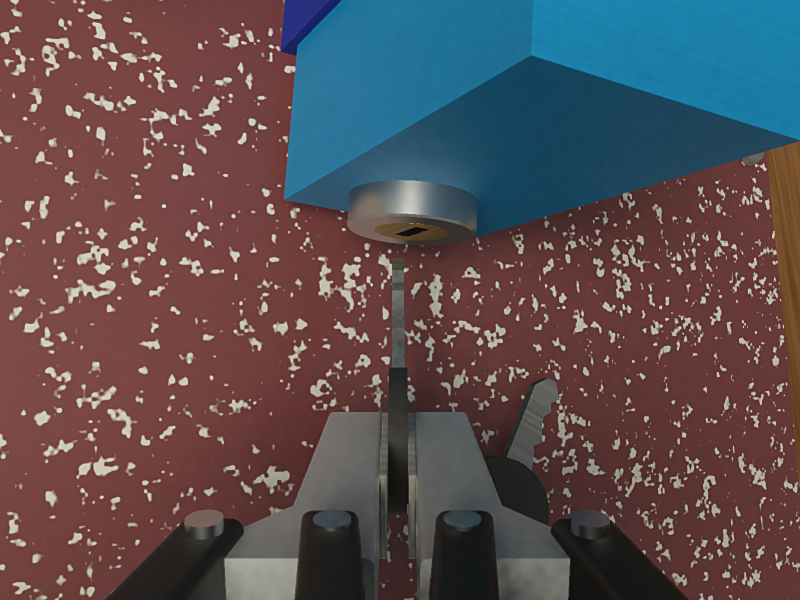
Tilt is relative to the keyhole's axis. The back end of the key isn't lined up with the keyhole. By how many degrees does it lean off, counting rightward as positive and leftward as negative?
+4°
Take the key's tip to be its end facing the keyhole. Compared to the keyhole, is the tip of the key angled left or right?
Left.
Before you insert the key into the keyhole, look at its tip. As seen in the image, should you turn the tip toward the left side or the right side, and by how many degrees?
The right side, 4 degrees
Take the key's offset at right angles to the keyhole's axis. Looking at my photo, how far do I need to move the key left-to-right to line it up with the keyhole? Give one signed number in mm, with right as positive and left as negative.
+2.1 mm
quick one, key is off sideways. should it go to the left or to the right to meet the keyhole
to the right
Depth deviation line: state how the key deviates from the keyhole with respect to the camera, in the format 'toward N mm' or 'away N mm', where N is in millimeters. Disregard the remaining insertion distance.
away 2.0 mm
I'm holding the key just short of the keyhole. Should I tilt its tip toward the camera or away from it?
Toward the camera.
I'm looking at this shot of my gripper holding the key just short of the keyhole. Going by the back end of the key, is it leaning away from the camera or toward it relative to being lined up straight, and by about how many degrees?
Toward the camera, 7°
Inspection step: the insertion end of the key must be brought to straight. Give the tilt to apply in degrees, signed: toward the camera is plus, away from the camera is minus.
7°
